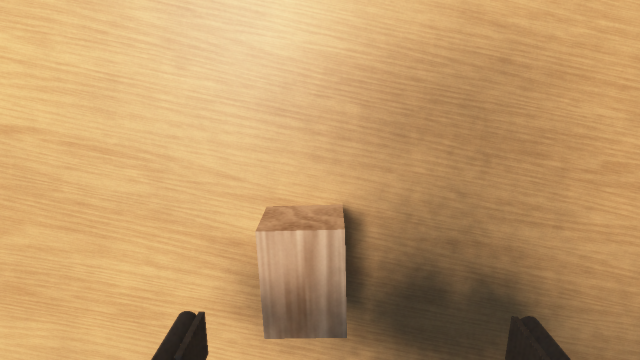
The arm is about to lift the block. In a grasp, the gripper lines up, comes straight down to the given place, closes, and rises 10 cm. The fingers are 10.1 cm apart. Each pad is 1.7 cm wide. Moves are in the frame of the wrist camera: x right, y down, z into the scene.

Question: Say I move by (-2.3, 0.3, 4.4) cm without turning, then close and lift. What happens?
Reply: It's held firmly, and lifts cleanly.

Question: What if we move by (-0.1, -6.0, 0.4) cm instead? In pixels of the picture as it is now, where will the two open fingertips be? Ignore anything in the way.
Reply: (206, 157) and (498, 159)

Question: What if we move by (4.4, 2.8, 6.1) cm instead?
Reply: (331, 340) and (537, 343)

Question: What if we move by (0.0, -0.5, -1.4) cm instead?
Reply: (193, 333) and (530, 338)

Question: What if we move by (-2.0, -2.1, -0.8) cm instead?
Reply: (135, 277) and (454, 281)

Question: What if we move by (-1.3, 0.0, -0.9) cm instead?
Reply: (158, 343) and (481, 349)

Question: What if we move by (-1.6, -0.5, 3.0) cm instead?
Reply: (188, 291) and (432, 294)
